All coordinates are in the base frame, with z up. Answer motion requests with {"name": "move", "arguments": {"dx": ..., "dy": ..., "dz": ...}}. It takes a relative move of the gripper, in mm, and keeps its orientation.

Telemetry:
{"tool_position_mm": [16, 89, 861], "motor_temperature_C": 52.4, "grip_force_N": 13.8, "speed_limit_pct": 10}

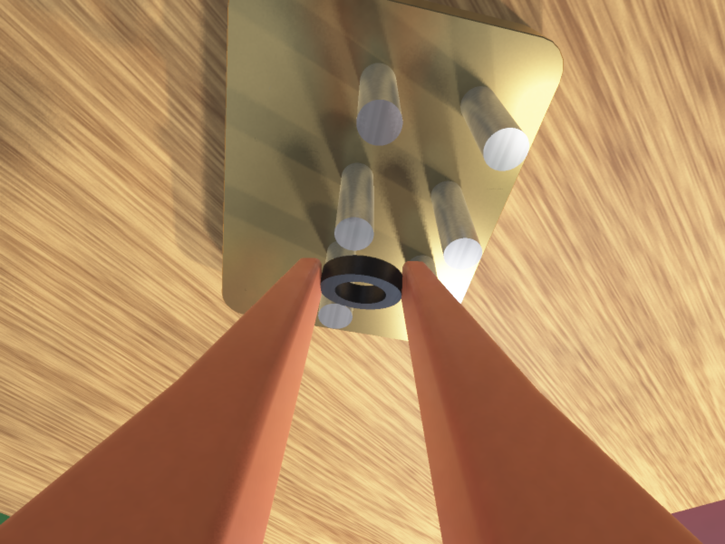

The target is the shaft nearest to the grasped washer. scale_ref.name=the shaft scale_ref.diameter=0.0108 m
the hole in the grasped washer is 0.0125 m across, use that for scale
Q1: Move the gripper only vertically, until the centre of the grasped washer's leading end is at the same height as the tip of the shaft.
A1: {"name": "move", "arguments": {"dx": 0, "dy": 0, "dz": -17}}
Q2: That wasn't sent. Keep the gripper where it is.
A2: {"name": "move", "arguments": {"dx": 0, "dy": 0, "dz": 0}}
